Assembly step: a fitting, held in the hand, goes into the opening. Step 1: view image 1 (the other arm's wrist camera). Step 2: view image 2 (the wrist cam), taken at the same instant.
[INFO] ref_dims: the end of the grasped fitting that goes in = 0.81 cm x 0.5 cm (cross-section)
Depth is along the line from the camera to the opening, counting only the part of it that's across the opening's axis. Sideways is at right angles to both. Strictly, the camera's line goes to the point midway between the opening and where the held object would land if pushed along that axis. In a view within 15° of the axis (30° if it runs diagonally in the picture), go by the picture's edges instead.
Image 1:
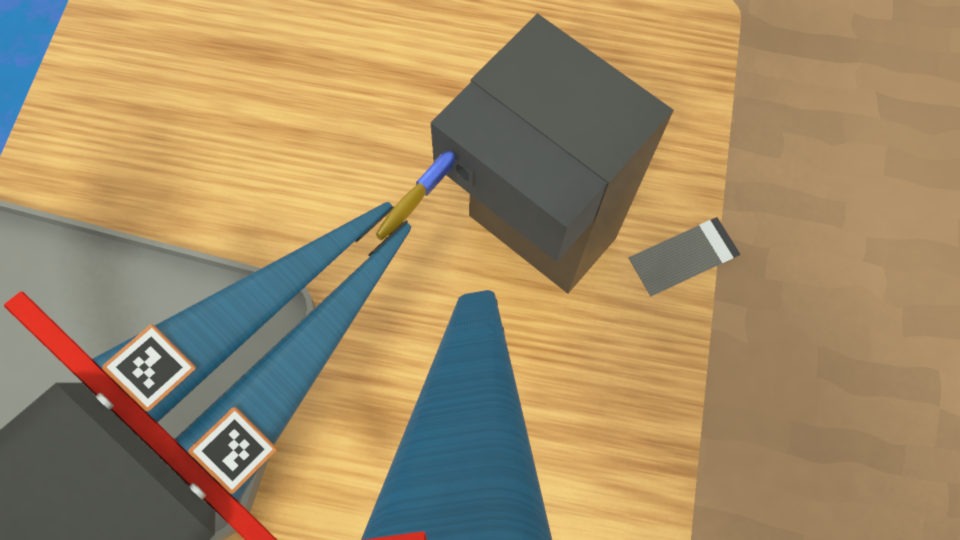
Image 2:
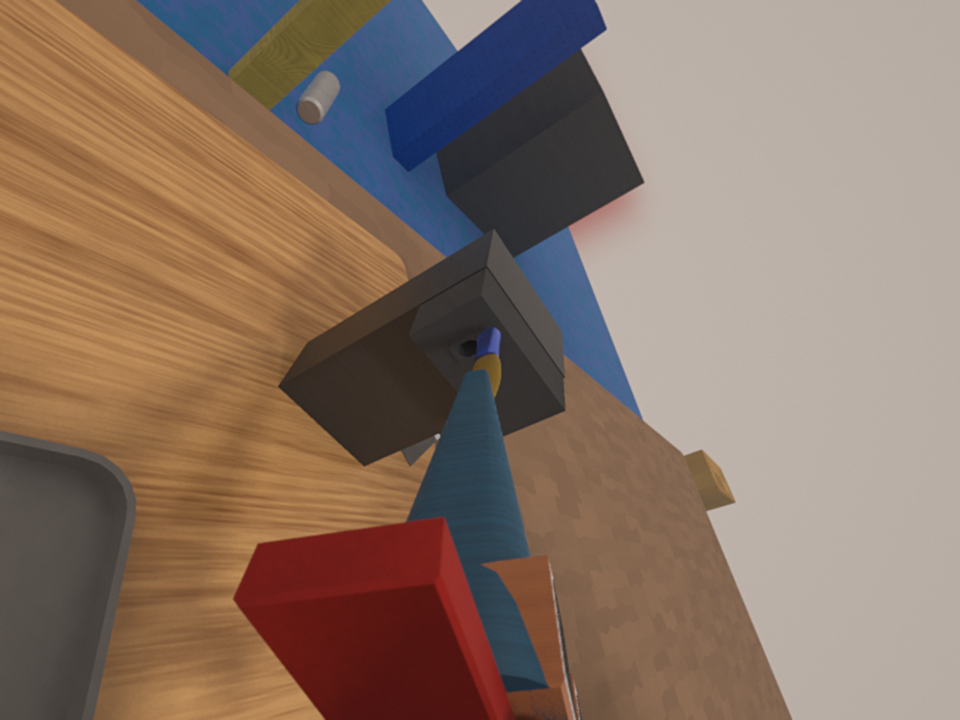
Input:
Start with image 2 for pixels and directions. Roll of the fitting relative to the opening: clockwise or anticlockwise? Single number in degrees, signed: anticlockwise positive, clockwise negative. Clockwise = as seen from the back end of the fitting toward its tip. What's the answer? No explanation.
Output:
-3
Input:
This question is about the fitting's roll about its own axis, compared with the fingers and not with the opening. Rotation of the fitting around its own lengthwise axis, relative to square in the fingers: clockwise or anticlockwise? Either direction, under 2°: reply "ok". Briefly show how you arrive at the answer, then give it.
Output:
Across its tip, its midline runs from (483, 335) to (496, 328)
Square in the fingers, that would run from (482, 333) to (497, 331)
So it's rolled about 19° anticlockwise
Answer: anticlockwise
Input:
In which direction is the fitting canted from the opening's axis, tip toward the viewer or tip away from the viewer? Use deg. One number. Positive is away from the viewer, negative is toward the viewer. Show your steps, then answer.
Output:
If it were straight, the fitting would be seen about 33° from end-on
It's seen about 35° from end-on
Its back end leans 35 - 33 = 2° away from the viewer, so its tip points toward the viewer
Answer: -2
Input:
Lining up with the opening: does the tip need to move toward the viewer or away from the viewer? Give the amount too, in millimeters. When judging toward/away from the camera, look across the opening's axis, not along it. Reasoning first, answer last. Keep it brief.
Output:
Image 2: tip at (489, 332), opening at (468, 349)
Image 1: tip at (451, 155), opening at (461, 172)
Let g be the gap along the axis, d the offset away from image 2's camera, and s the offset to the right in image 2
s ≈ 6.2 mm
In image 2 it looks -7.1 mm out along the axis: 0.57 g + 0.82 d - 0.02 s = -7.1
In image 1 it looks -1.7 mm out along the axis: 0.94 g + 0.14 d - 0.31 s = -1.7
Solving: g = 1.7 mm, d = -9.7 mm
Answer: away, 9.7 mm
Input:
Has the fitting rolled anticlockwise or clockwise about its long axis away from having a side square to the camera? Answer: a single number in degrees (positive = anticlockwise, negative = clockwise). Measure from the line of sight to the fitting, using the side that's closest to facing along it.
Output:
36
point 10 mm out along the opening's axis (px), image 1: (443, 192)
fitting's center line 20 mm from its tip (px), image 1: (413, 198)
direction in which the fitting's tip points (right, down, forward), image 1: [0.62, -0.74, 0.27]
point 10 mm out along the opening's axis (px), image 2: (465, 365)
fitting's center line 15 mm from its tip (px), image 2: (486, 358)
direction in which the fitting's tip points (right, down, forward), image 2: [0.08, -0.61, 0.79]
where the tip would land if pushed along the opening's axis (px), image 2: (490, 329)
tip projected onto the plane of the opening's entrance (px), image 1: (454, 152)
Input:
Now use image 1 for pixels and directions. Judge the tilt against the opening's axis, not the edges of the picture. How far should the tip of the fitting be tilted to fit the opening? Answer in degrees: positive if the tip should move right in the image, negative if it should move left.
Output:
+2°
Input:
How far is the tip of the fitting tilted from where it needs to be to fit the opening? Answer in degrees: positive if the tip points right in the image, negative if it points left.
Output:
-2°
